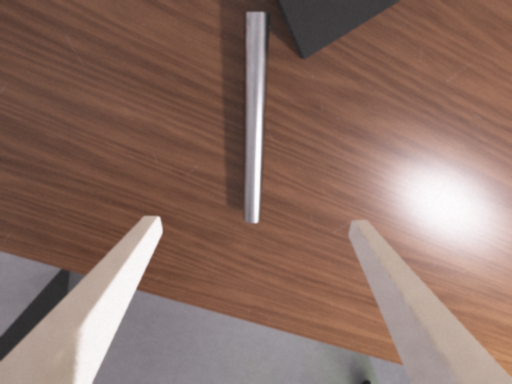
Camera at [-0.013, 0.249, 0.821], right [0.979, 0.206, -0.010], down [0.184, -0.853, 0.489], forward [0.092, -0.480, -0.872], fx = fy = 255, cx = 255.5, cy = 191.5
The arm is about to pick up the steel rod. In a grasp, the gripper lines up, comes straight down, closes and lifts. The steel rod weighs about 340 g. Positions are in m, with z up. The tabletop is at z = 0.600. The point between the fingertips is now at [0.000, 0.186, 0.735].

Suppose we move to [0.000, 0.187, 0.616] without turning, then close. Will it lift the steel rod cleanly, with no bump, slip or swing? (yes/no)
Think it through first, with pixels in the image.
Open fingertips: [209, 136] and [305, 138]
Their height above the table: 0.016 m
Way in: clear.
The fingers overlap it by 0.002 m from their tips.
They meet a corner or a slope.
That's too steep for friction to hold.
Answer: no

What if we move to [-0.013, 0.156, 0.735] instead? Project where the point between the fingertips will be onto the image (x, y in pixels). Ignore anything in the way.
[215, 270]

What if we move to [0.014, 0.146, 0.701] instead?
[265, 246]

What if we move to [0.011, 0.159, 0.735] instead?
[266, 274]

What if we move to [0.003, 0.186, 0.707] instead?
[261, 193]

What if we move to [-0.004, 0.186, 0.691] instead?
[250, 177]

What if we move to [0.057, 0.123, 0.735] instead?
[333, 332]

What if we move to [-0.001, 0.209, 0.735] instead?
[266, 175]

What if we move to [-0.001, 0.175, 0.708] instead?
[251, 209]
